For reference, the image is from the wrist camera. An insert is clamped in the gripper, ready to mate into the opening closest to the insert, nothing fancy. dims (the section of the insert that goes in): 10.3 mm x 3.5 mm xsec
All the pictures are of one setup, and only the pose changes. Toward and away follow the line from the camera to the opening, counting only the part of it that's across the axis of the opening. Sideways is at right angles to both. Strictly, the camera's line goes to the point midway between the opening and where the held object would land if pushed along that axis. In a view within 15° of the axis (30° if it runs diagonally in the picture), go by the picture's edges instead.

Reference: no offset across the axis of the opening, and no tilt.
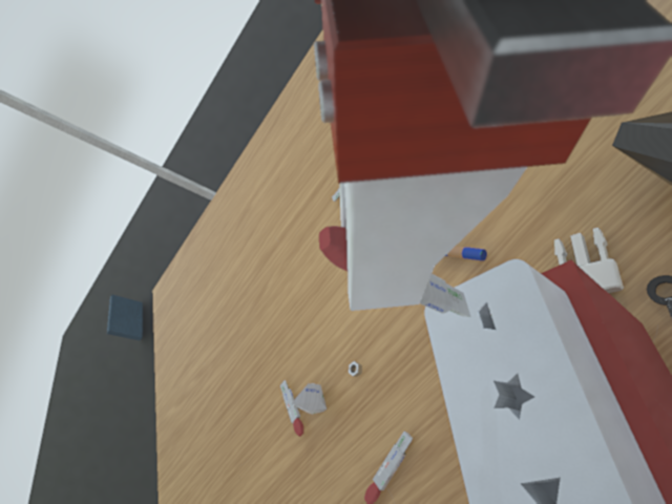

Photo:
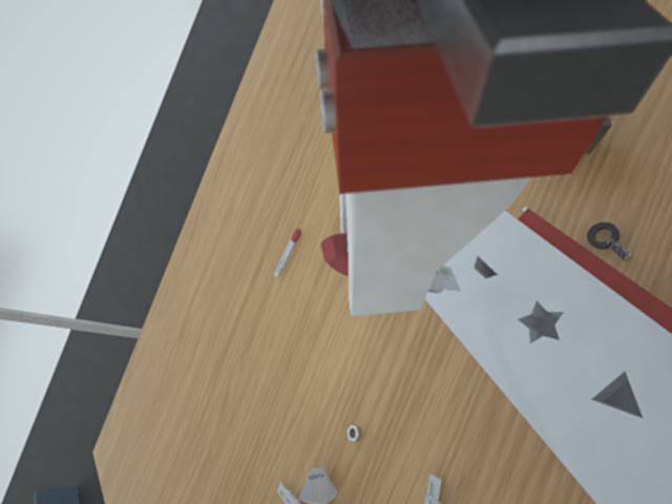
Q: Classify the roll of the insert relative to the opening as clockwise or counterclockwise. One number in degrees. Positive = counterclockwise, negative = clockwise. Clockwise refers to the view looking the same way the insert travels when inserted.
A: -23
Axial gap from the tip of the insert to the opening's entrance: 12 mm

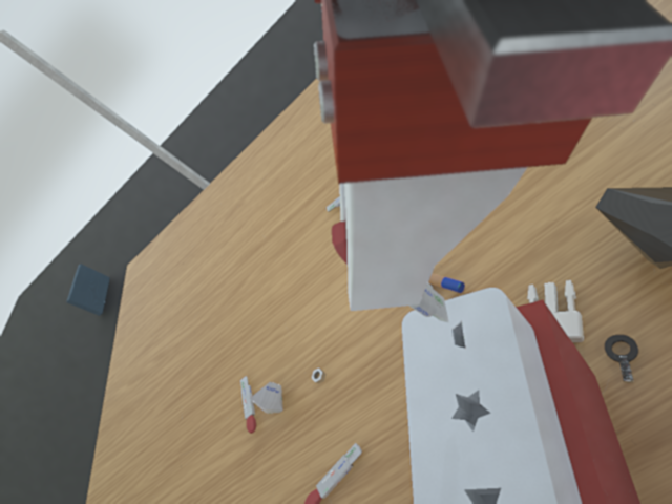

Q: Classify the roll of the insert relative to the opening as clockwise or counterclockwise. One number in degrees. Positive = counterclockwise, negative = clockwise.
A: +1
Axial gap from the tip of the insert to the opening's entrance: 24 mm

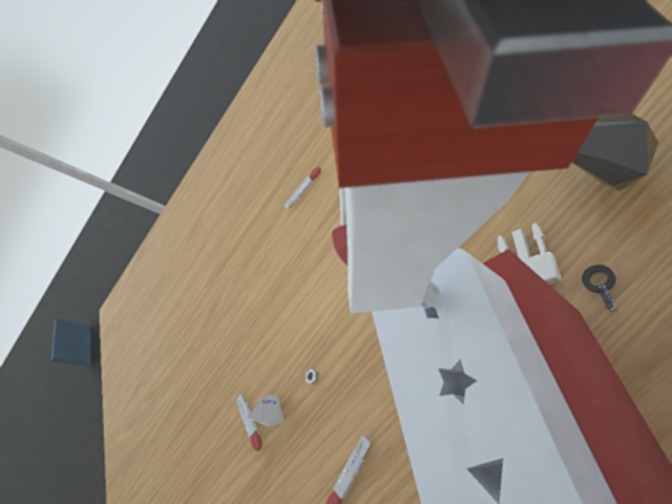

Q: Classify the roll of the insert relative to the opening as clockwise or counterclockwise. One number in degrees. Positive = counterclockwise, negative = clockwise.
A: -4
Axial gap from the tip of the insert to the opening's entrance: 1 mm

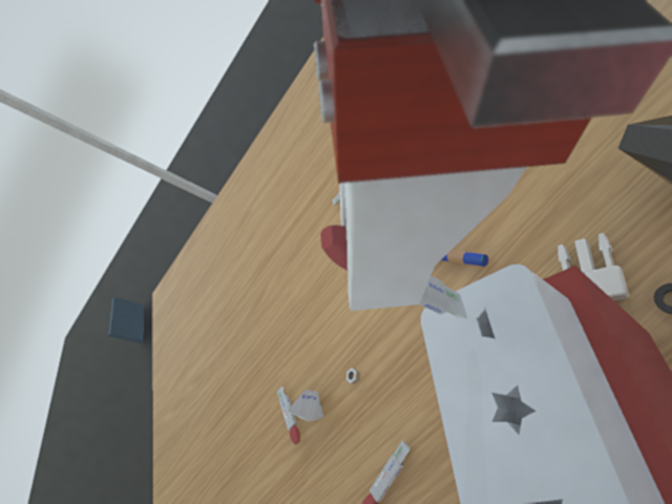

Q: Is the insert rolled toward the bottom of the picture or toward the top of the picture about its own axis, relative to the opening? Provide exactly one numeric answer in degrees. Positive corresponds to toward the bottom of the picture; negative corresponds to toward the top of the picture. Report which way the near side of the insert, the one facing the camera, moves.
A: 0
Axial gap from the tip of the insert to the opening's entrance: 10 mm
